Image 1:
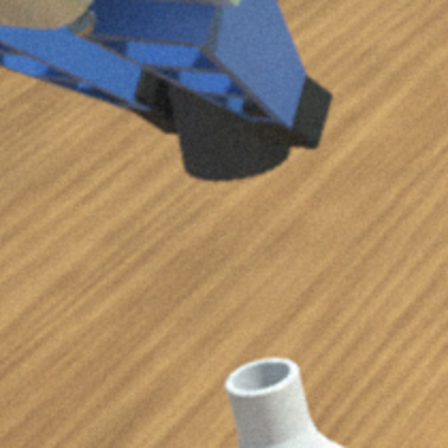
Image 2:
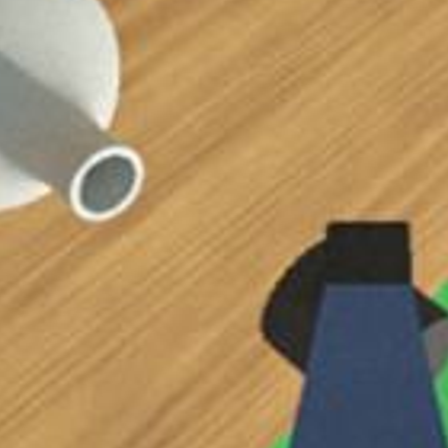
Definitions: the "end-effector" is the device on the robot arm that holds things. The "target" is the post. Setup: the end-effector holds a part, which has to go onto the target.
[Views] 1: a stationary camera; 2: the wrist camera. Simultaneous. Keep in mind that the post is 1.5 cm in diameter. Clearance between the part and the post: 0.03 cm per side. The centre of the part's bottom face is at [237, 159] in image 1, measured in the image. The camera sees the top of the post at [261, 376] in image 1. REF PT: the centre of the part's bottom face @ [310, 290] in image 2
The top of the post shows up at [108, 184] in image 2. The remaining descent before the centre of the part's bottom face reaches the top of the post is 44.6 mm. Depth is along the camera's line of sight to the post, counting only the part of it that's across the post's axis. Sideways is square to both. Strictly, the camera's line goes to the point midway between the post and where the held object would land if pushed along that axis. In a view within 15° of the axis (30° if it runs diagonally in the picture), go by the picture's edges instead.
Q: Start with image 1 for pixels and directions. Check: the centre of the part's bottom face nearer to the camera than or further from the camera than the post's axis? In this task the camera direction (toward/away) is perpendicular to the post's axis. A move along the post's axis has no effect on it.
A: further

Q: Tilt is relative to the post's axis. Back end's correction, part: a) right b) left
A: b
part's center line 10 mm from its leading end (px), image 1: [229, 113]
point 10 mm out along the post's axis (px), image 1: [250, 332]
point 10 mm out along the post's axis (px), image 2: [140, 211]
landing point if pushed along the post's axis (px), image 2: [146, 162]
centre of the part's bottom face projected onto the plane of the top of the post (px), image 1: [285, 356]
